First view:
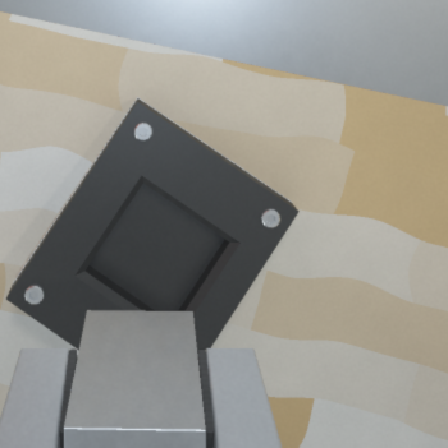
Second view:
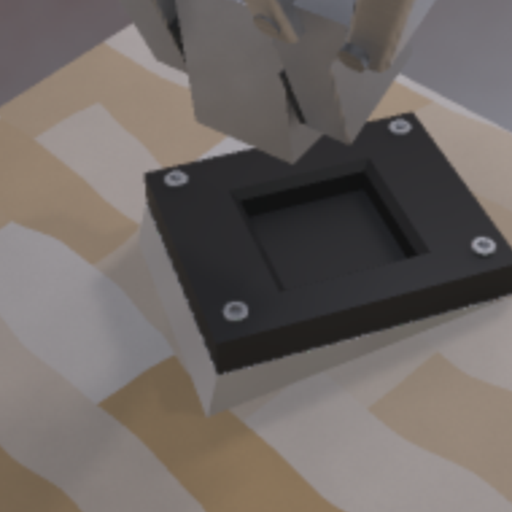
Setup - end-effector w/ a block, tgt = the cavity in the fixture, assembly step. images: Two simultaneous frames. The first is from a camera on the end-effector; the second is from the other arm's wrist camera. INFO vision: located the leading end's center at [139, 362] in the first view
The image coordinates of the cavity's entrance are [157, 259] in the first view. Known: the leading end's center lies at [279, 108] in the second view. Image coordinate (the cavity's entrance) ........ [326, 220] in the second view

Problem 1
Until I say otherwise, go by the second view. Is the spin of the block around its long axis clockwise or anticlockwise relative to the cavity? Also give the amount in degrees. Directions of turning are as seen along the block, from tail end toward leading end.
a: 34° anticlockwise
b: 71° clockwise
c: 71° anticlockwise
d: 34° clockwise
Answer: a
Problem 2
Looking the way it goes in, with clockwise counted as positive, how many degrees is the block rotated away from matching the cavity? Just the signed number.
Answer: -34
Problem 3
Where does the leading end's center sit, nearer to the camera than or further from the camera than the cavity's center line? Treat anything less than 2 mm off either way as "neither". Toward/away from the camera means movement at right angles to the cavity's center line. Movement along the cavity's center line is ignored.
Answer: Nearer
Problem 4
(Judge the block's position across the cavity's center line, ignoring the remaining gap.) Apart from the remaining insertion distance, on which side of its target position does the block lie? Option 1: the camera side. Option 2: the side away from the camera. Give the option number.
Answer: 1
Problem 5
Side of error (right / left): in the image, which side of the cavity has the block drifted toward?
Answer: Left
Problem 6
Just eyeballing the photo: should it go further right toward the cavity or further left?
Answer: It should go further right.
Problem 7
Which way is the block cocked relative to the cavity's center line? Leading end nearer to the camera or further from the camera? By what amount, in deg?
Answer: 4° further
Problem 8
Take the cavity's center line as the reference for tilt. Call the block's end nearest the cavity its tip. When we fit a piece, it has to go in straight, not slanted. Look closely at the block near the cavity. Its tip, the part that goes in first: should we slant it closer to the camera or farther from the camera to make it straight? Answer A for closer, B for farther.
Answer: A
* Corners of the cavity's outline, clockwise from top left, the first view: [143, 184], [230, 244], [172, 334], [84, 273]
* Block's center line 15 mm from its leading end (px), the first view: [137, 415]
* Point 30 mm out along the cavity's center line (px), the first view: [161, 314]
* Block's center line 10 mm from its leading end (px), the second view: [275, 65]
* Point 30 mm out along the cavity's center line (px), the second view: [328, 99]
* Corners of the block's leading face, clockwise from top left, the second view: [195, 122], [267, 57], [363, 94], [293, 165]
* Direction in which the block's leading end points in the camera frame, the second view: [0.09, 0.77, 0.63]
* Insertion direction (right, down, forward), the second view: [0.01, 0.81, 0.58]
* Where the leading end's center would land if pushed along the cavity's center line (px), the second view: [281, 236]
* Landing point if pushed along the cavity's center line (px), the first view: [140, 294]
